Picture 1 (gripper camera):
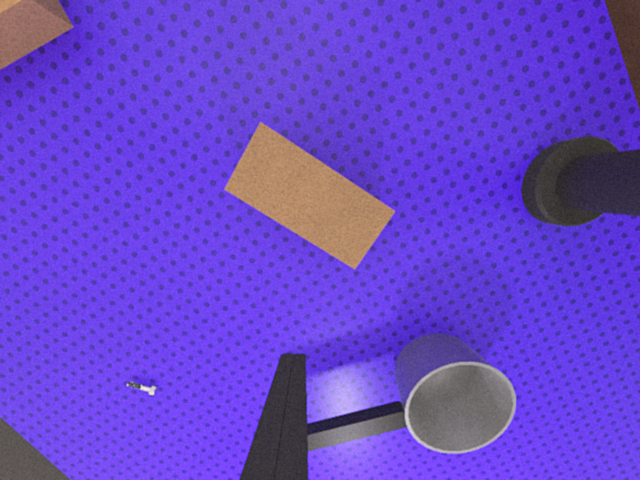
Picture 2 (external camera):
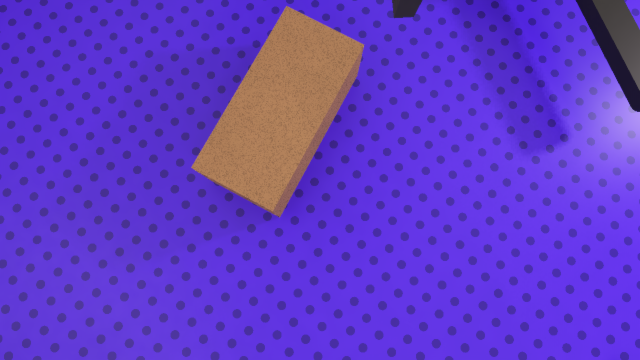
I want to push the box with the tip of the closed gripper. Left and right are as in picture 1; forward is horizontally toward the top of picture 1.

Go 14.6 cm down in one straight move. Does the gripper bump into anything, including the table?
No.
